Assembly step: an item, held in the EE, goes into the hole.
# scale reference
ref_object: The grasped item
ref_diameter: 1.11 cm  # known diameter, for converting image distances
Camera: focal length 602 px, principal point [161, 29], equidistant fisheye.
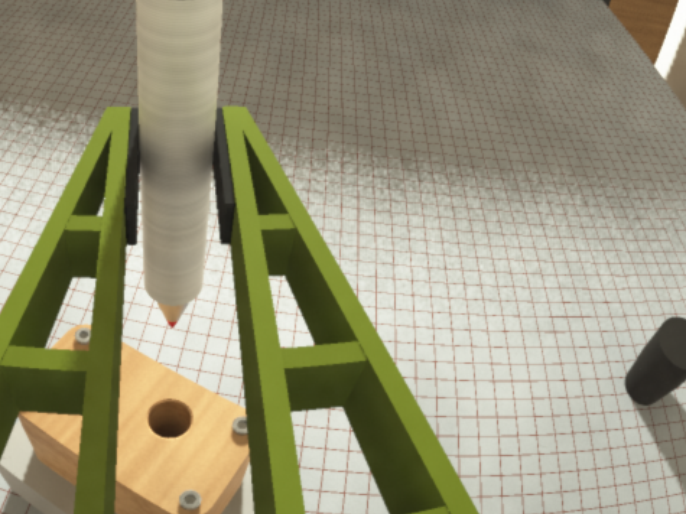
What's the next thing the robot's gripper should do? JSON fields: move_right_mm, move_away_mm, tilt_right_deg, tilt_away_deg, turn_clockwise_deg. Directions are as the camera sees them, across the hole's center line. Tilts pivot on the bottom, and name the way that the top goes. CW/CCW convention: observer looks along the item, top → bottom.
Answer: {"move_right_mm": 0.0, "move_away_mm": -0.1, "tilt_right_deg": 0, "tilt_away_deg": 0, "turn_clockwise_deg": 0}
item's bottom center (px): [172, 325]
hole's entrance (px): [169, 418]
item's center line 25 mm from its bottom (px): [174, 250]
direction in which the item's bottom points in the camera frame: [0.00, 0.87, 0.49]
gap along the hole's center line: 49 mm
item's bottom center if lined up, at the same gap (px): [172, 325]
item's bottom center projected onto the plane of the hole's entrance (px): [169, 418]
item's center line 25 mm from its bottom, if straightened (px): [174, 250]
